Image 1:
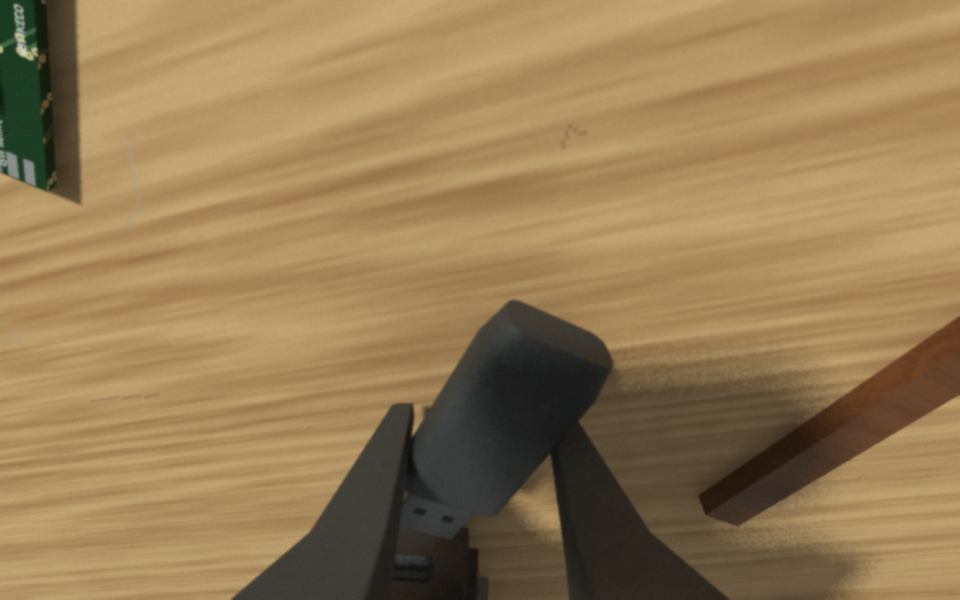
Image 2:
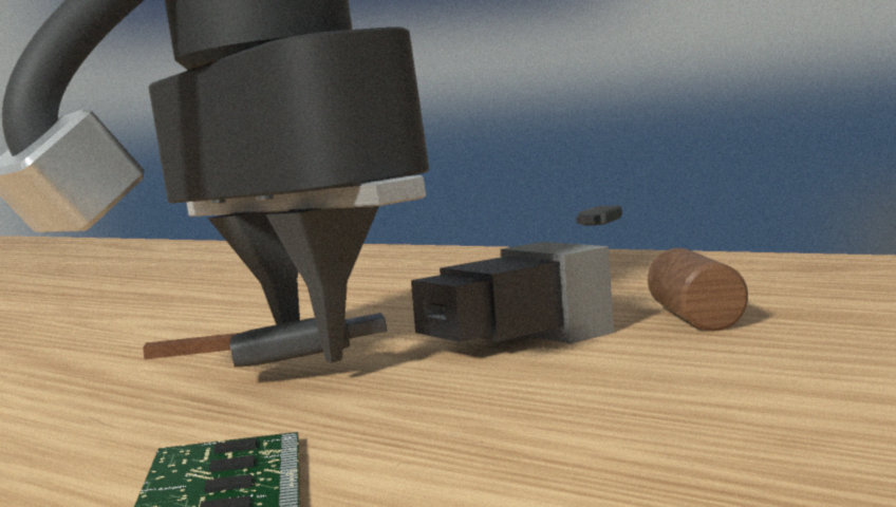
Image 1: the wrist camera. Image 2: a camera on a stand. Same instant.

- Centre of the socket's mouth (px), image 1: (403, 567)
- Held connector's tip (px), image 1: (422, 520)
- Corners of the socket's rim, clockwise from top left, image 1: (376, 554), (435, 557), (432, 582), (370, 579)
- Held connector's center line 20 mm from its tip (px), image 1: (470, 455)
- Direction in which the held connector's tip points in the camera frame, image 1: [-0.46, 0.76, 0.46]
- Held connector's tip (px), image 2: (384, 321)
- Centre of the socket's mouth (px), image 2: (434, 310)
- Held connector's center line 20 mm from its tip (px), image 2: (321, 334)
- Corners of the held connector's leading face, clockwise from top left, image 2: (381, 312), (384, 317), (387, 331), (384, 325)
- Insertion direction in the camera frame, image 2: [0.81, -0.14, 0.57]
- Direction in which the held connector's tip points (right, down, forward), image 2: [0.97, -0.18, 0.12]
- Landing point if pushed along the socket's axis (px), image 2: (426, 313)
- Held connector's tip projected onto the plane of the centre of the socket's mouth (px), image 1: (428, 562)

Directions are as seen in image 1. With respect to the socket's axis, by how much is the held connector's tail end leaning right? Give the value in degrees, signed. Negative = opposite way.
27

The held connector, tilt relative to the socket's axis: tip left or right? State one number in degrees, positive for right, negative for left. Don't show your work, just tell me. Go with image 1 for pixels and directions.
-27

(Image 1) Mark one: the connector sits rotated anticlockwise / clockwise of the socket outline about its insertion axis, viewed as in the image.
anticlockwise

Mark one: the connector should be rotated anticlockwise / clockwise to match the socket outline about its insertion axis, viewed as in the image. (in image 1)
clockwise

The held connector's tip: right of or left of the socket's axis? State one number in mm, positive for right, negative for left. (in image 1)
5
